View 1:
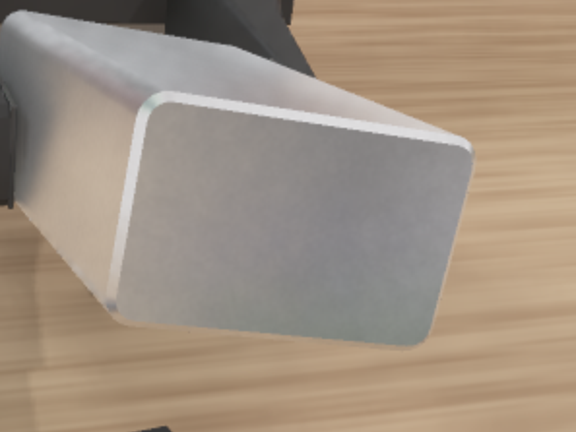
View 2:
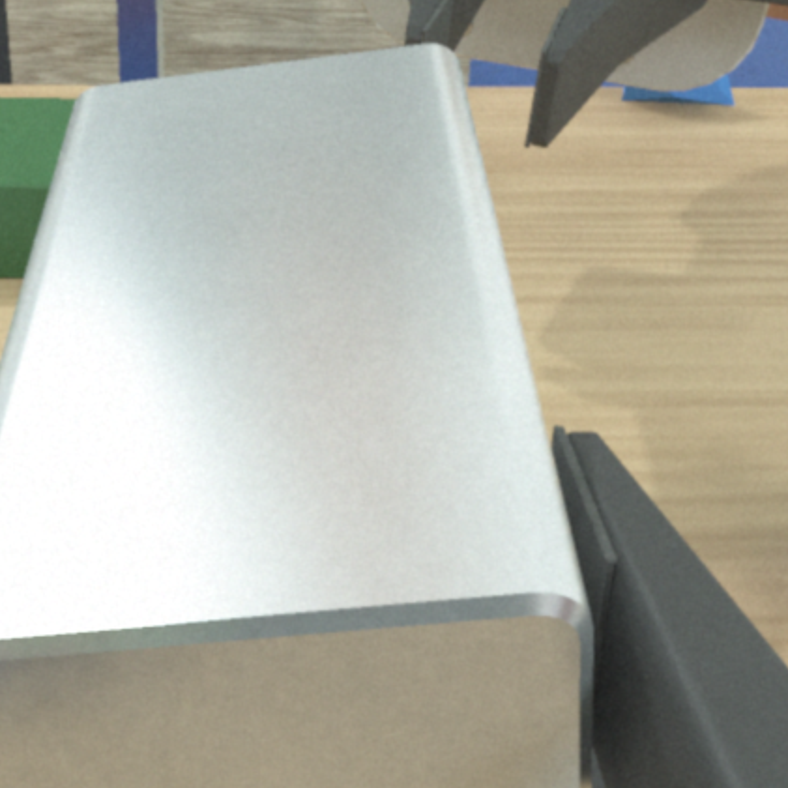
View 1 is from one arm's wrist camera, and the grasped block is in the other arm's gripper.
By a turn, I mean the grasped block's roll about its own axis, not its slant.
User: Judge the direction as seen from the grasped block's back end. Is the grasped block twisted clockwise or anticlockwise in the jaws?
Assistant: Anticlockwise
